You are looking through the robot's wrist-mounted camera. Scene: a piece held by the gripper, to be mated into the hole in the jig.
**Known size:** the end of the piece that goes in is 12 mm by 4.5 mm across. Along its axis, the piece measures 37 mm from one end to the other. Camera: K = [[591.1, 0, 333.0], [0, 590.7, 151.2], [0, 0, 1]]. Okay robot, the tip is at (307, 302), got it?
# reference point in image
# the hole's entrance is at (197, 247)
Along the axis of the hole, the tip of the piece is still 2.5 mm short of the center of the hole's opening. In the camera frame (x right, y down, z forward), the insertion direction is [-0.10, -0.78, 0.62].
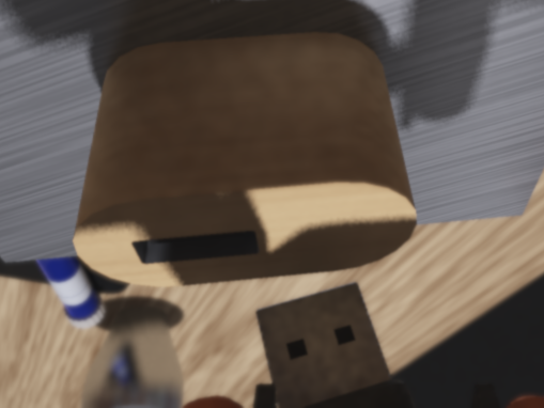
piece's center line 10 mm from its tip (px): (332, 388)
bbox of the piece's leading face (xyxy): [254, 279, 357, 324]
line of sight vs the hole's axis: 60°
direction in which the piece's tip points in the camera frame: [-0.29, -0.75, 0.59]
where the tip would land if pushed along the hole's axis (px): (305, 282)
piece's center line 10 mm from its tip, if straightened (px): (314, 391)
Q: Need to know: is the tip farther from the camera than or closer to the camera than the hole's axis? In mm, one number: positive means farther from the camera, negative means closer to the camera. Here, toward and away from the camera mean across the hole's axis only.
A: 9.3
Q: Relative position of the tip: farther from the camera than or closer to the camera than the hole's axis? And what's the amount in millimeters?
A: 9.3 mm farther
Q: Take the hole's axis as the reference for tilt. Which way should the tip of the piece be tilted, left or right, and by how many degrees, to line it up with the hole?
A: Right, 11 degrees
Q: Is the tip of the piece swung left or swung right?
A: It's swung left.
